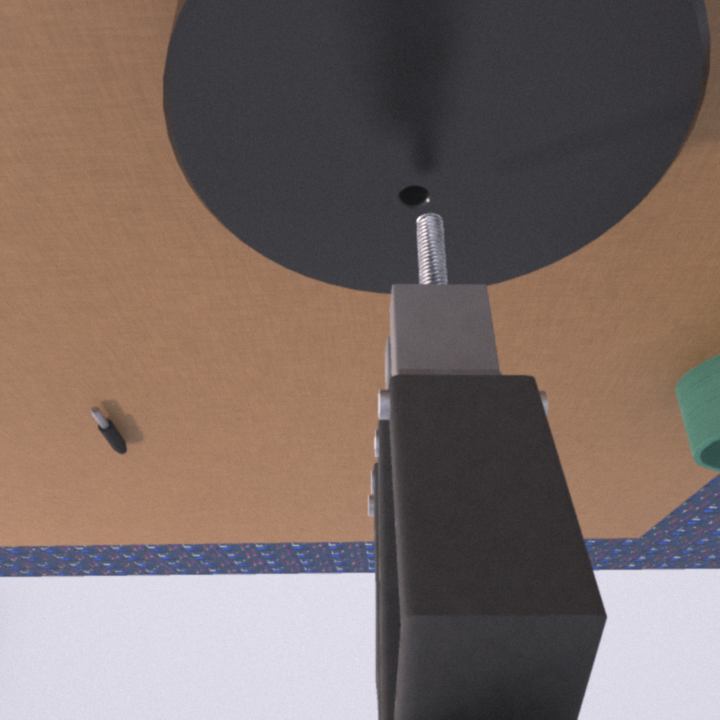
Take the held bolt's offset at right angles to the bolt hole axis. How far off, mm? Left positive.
-3.2 mm
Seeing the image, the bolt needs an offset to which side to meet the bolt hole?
The left
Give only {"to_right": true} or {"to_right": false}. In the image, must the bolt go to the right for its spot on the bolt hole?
{"to_right": false}
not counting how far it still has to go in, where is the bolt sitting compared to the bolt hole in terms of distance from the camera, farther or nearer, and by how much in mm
nearer, 1.3 mm
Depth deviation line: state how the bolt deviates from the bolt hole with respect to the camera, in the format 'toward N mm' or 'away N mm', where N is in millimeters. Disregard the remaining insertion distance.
toward 1.3 mm
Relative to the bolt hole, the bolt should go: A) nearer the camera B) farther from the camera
B
